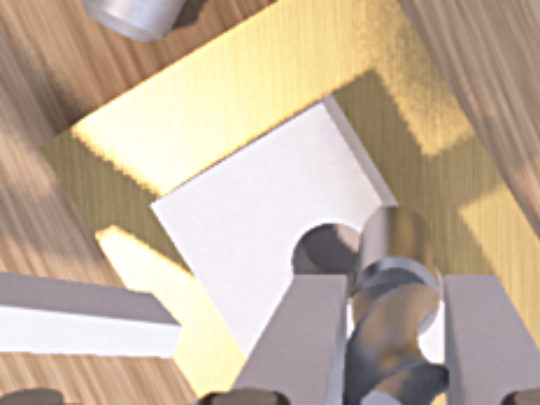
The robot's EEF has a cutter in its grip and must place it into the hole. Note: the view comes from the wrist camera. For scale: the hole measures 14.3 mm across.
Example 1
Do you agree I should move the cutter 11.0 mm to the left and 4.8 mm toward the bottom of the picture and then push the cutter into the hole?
Yes. It's already straight, so go ahead.

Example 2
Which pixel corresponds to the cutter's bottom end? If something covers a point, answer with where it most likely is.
(395, 238)

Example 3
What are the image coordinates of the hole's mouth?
(332, 263)

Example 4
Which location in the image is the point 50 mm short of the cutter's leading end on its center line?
(395, 324)

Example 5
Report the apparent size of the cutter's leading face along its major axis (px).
56 px

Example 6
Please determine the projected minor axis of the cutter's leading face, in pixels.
55 px

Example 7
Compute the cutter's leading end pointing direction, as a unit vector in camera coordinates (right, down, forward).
[0.00, -0.15, 0.99]

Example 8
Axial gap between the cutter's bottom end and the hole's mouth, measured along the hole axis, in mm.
Unclear from nearly end-on: probably 0 to 5 mm. A look from the side would help.

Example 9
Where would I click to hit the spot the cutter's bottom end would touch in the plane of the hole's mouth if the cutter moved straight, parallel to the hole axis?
(395, 236)

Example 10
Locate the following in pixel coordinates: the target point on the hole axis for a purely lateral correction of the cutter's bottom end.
(331, 266)
